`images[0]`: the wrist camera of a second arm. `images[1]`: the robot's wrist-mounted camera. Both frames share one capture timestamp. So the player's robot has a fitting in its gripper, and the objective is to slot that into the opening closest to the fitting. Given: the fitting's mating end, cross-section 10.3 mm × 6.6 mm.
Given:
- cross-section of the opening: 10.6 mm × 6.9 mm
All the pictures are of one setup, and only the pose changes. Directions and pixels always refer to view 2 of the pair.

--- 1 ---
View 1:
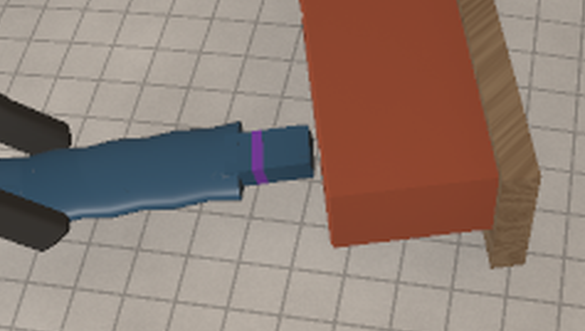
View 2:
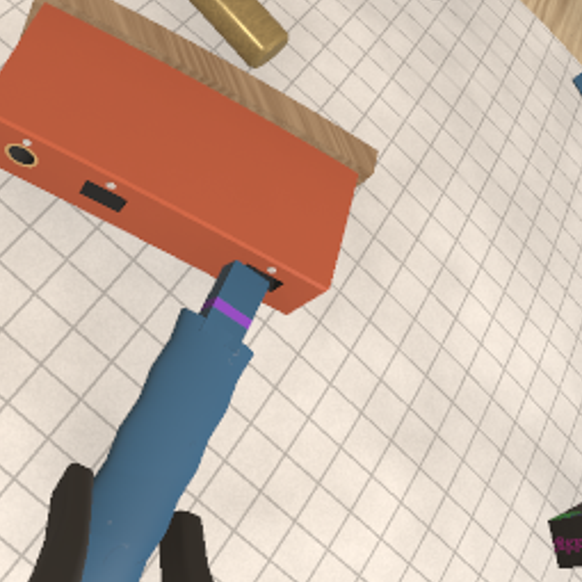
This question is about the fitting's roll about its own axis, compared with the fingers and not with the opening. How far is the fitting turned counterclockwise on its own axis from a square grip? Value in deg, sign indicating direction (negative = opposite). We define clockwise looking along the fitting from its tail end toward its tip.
-5

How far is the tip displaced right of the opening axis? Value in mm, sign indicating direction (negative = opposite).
-3.2

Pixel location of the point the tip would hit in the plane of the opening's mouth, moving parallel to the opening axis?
[248, 267]

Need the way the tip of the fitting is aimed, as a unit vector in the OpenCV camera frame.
[0.46, -0.83, 0.31]

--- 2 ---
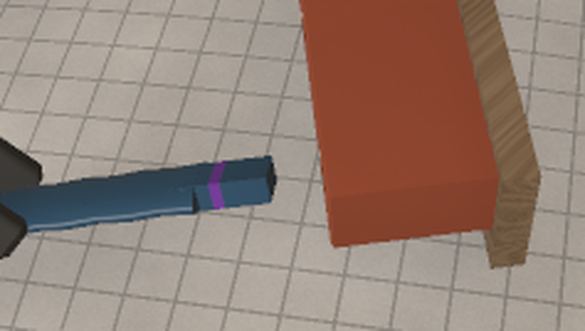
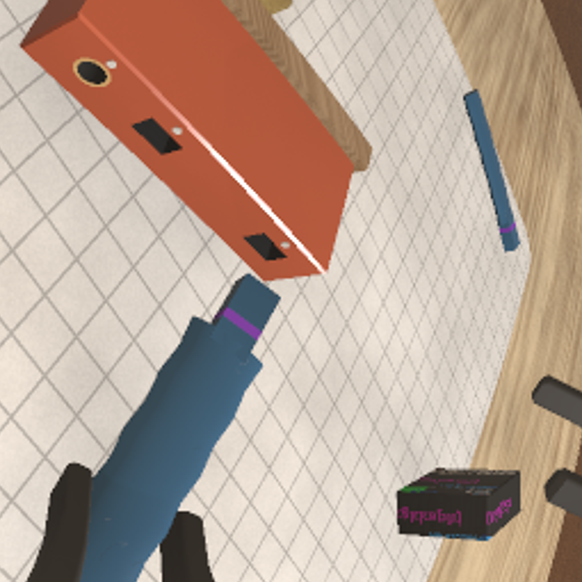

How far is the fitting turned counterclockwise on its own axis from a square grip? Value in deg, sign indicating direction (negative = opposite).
0

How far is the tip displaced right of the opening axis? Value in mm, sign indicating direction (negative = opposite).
+1.6

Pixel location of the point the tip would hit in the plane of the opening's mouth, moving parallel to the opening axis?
[270, 250]

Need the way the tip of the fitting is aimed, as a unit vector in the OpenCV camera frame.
[0.51, -0.78, 0.36]

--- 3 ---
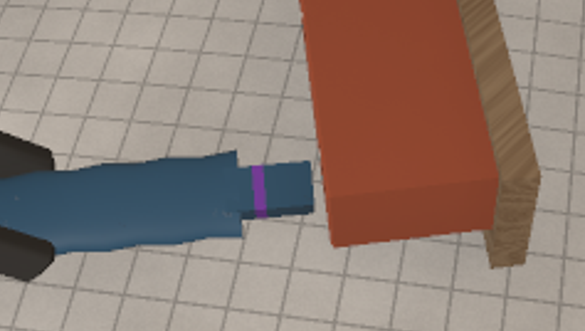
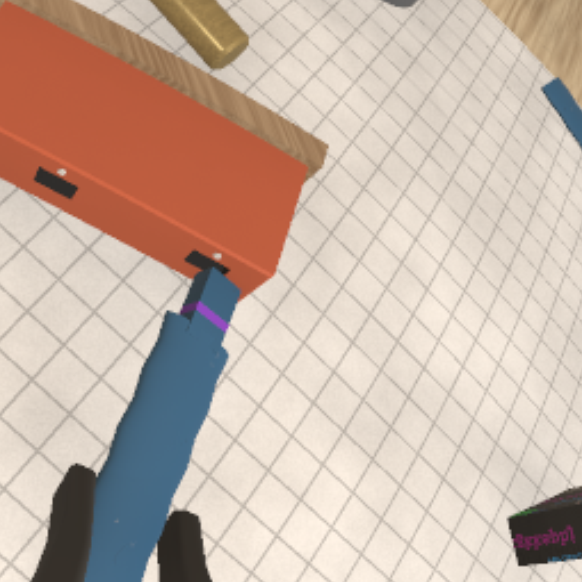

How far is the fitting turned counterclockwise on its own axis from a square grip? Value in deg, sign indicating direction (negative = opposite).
-16

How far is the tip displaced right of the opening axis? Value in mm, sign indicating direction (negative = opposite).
+4.2

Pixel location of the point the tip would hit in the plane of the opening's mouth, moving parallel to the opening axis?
[221, 273]

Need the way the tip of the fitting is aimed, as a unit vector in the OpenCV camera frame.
[0.37, -0.80, 0.47]

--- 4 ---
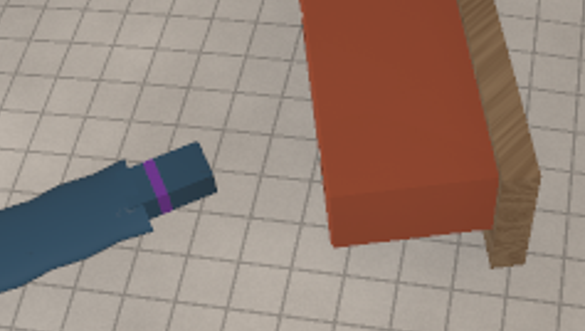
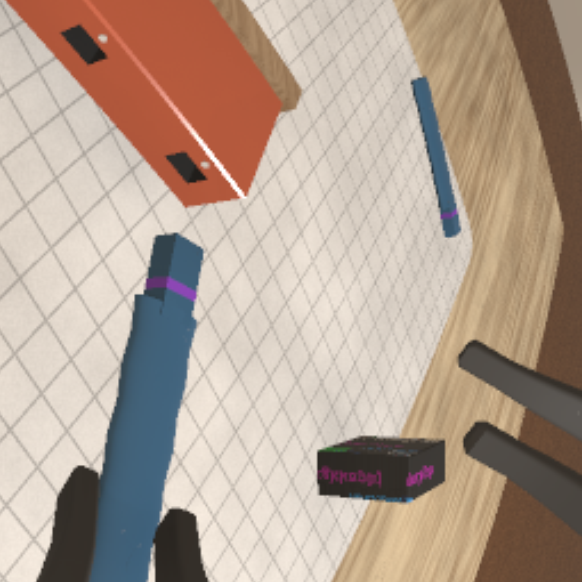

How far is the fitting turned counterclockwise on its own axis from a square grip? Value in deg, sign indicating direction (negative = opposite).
-31

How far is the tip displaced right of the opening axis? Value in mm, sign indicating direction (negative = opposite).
+6.0

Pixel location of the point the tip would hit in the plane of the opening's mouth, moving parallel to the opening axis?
[213, 165]

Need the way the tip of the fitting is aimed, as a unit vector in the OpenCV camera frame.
[0.20, -0.95, 0.25]
